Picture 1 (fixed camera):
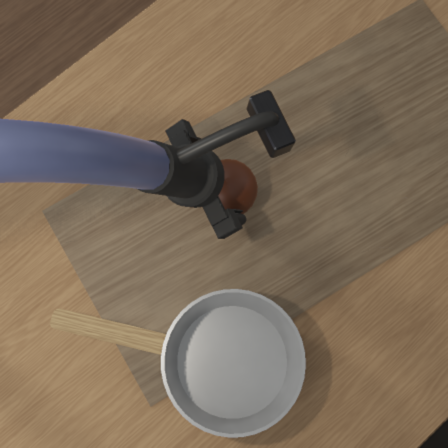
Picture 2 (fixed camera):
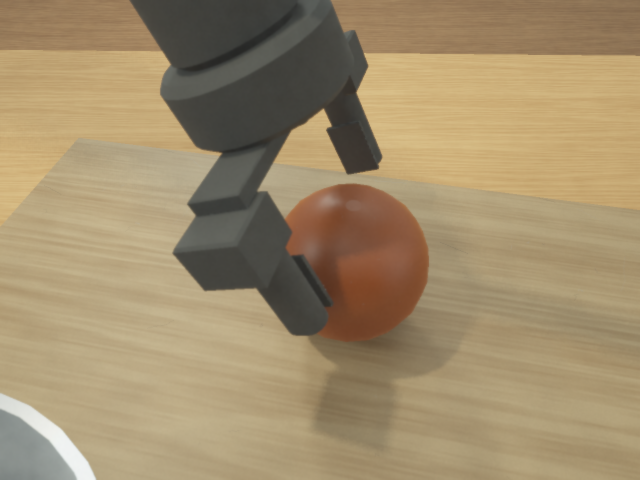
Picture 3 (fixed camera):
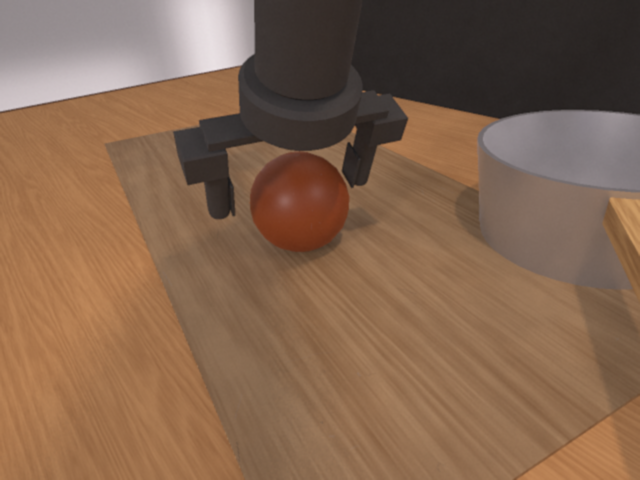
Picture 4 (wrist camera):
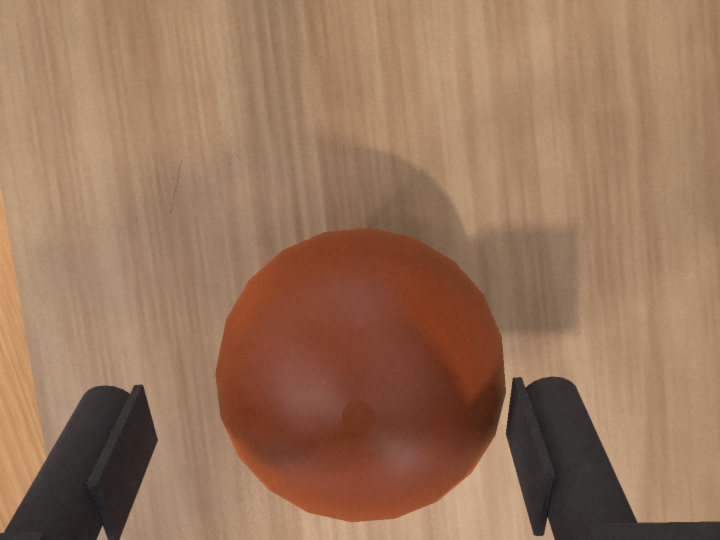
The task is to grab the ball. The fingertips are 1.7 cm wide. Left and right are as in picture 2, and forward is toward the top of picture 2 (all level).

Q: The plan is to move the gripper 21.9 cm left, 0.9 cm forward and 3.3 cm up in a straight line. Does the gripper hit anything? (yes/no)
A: no
